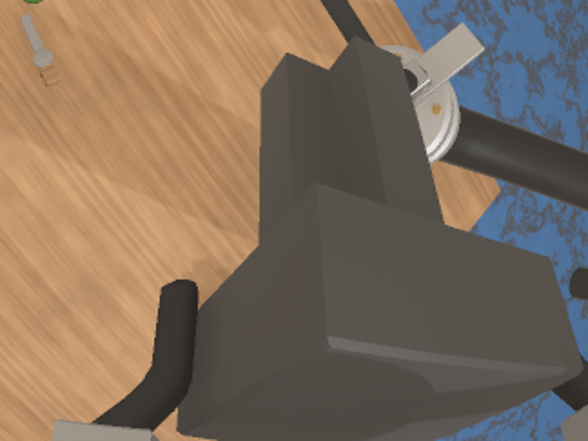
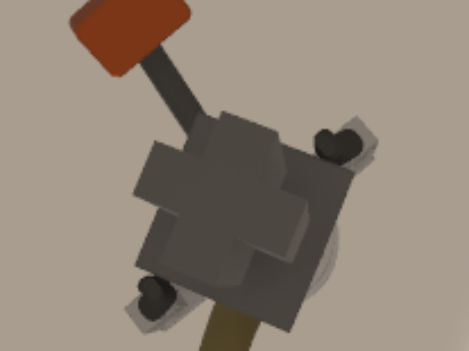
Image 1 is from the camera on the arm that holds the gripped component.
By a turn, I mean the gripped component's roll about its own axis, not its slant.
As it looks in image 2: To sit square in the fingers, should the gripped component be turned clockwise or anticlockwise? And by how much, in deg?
28° clockwise
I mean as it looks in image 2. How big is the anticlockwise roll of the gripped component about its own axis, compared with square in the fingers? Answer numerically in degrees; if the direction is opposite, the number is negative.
28
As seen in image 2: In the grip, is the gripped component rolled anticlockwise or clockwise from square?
anticlockwise
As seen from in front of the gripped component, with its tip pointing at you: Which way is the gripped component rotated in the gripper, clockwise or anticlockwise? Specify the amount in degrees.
28° anticlockwise
